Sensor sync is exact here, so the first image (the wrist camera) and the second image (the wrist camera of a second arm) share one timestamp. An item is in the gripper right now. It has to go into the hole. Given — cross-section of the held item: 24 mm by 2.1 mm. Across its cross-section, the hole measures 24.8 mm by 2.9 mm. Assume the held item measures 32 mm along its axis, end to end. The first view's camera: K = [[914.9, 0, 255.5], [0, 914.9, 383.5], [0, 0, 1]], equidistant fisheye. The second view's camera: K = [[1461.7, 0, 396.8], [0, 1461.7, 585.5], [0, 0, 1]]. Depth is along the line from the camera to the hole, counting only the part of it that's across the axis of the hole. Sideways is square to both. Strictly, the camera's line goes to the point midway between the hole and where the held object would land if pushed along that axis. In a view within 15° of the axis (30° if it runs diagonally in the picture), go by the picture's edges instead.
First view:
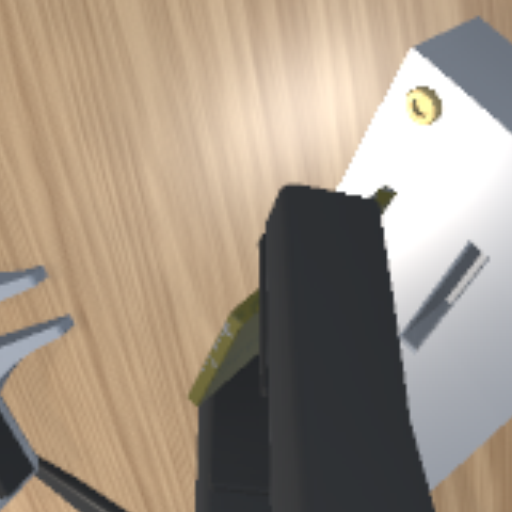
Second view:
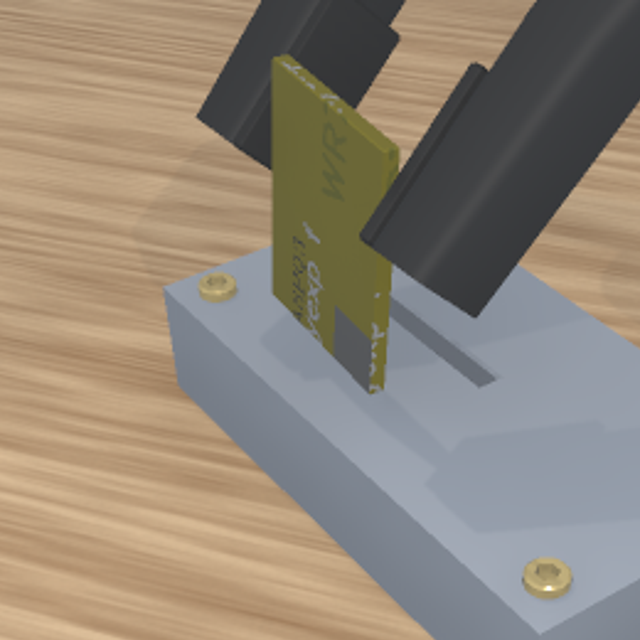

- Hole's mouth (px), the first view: (440,301)
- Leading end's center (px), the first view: (360,236)
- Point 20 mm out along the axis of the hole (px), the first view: (356,371)
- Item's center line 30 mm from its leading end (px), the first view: (222,355)
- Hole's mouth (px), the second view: (430,334)
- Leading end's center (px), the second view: (326,341)
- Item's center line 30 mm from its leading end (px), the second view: (333,116)
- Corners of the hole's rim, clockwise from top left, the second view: (367,295), (384,288), (498,376), (479,385)
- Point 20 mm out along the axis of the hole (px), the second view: (429,196)
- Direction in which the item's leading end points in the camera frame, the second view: [-0.06, 0.71, 0.70]
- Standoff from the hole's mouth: 3.9 mm
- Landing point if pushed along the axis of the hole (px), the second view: (327,366)
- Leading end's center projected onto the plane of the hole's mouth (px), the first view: (376,224)
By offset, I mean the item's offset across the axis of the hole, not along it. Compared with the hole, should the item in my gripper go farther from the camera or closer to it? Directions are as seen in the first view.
It should go closer to the camera.
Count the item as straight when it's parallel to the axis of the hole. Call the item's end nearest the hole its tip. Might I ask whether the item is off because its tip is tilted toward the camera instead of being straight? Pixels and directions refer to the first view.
Yes
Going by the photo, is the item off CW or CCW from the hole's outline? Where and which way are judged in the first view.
It's off 3° CW.
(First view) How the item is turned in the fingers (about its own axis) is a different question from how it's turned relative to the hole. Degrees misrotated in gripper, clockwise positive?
+3°
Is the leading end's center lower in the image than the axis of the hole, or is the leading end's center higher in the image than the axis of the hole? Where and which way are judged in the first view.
Higher
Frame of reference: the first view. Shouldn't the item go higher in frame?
No
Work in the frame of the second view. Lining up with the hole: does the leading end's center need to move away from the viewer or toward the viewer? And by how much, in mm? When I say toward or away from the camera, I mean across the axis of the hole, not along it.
Away, 6.1 mm
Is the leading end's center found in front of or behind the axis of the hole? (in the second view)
In front
